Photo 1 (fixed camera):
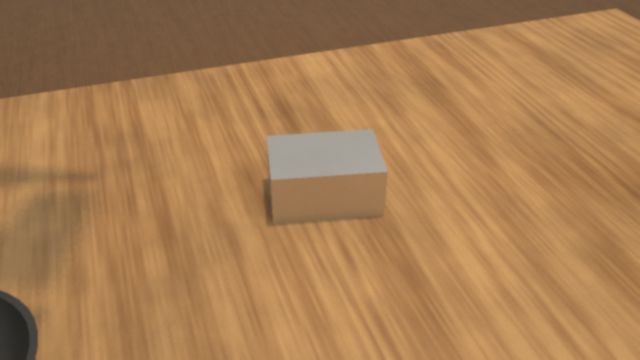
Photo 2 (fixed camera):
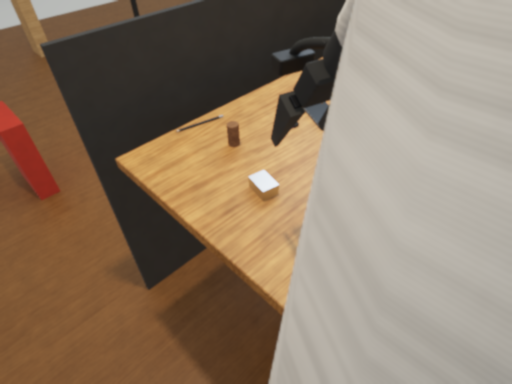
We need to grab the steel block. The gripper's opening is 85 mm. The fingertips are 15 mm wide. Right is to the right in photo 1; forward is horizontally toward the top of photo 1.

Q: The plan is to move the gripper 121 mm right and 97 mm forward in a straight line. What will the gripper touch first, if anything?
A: Nothing
